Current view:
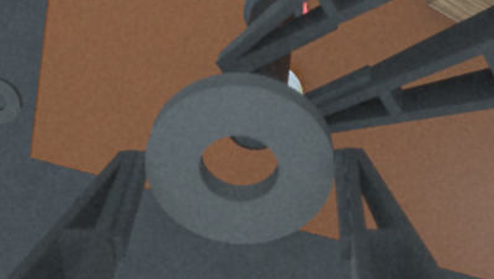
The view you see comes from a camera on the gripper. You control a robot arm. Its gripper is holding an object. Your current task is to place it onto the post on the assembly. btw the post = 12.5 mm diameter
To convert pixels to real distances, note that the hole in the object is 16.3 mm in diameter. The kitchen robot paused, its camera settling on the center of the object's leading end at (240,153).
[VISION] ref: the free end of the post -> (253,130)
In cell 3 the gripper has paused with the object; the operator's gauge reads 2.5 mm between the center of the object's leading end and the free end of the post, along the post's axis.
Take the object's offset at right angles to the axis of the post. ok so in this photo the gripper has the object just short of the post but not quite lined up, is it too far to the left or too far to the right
too far to the left

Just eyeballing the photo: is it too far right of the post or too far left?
It's too far left.

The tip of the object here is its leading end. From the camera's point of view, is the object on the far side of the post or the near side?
The far side

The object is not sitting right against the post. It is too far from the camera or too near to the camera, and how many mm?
Too far from the camera, by 5 mm.

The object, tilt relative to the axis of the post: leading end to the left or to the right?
left

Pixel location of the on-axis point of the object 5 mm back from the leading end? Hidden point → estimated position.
(239,167)

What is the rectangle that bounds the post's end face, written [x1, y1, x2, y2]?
[233, 113, 273, 147]

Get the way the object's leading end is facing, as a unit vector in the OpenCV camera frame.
[0.09, -0.47, 0.88]

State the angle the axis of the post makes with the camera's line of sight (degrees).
32 degrees
